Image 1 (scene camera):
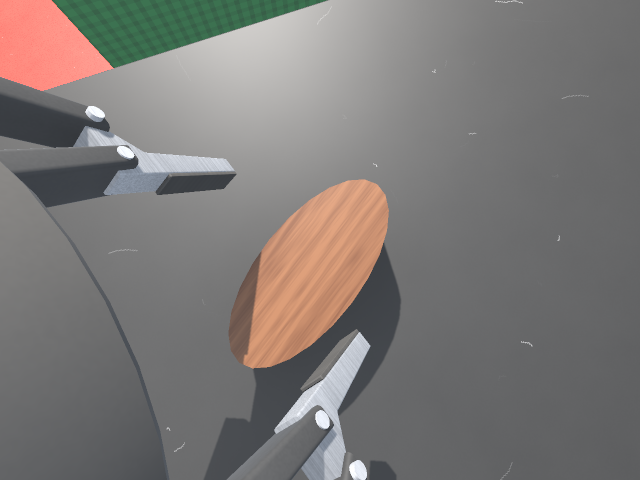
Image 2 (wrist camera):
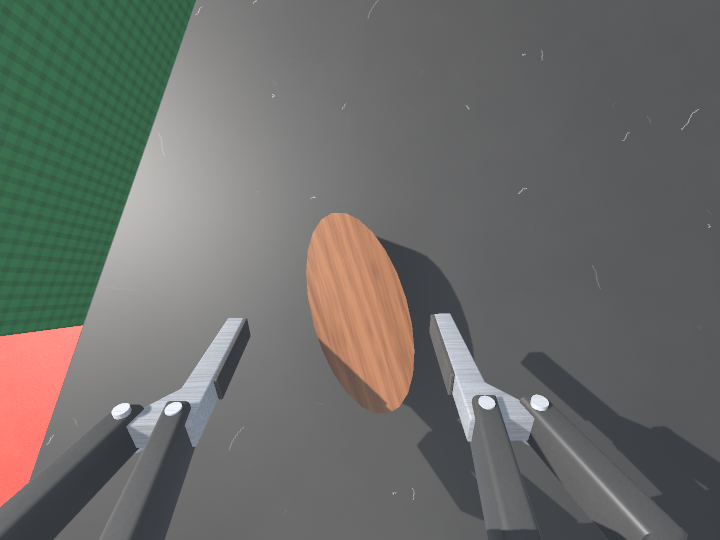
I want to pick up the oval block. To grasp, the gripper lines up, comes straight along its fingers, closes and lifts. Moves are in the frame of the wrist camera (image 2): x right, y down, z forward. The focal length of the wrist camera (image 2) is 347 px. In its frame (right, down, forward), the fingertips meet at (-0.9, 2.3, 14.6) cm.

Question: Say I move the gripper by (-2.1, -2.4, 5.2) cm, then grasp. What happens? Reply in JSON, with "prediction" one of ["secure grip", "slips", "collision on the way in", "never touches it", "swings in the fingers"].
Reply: {"prediction": "collision on the way in"}

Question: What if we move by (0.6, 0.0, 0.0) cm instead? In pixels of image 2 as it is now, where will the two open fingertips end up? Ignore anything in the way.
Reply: (263, 326) and (444, 323)
